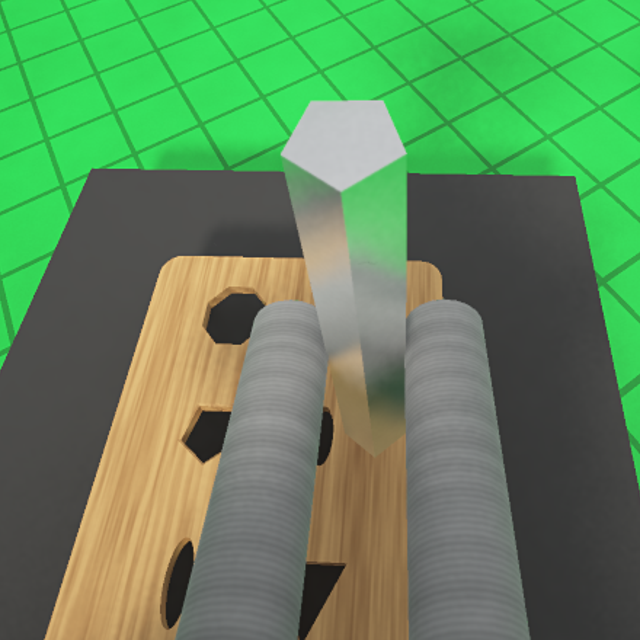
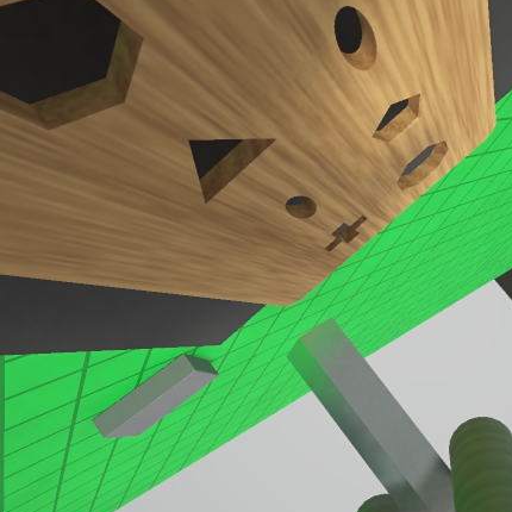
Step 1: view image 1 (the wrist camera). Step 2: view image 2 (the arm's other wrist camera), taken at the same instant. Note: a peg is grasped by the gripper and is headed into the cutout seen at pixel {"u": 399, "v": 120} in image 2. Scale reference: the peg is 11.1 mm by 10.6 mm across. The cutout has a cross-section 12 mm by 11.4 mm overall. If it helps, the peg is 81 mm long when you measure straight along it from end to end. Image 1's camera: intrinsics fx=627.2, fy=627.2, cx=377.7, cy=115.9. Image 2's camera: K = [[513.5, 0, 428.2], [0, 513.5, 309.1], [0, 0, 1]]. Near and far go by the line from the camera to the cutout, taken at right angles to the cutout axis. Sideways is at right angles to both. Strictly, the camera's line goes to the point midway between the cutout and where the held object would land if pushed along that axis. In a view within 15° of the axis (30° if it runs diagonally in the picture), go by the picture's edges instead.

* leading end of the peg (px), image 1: x=375, y=422
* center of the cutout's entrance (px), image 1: x=209, y=430
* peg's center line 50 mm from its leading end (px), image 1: x=361, y=296
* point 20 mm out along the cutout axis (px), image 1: x=185, y=398
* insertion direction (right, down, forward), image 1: [0.04, 0.68, 0.73]
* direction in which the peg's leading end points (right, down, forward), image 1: [0.03, 0.68, 0.74]
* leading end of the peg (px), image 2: x=313, y=336
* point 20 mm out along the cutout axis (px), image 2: x=467, y=200
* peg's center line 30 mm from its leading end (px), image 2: x=416, y=471
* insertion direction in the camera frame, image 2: [-0.63, -0.77, 0.13]
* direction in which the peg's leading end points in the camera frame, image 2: [-0.62, -0.77, 0.13]
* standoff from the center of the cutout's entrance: 21 mm
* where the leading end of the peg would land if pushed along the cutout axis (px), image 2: x=244, y=247
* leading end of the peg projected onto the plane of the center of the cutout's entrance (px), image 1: x=379, y=455

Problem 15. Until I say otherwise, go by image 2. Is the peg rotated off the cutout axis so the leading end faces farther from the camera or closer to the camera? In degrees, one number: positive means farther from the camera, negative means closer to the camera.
0.1

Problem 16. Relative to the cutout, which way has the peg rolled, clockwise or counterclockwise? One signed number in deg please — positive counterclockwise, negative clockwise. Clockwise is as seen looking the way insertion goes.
2.0

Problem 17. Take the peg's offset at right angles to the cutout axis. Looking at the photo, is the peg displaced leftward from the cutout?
Yes

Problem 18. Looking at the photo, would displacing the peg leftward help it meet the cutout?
No

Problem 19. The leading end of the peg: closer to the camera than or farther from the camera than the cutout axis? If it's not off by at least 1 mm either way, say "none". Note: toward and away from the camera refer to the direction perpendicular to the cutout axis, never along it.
none

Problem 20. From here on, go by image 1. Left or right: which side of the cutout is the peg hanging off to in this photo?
right

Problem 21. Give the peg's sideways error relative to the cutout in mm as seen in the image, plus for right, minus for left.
+29 mm

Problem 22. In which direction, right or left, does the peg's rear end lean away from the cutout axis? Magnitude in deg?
right, 0.2 deg
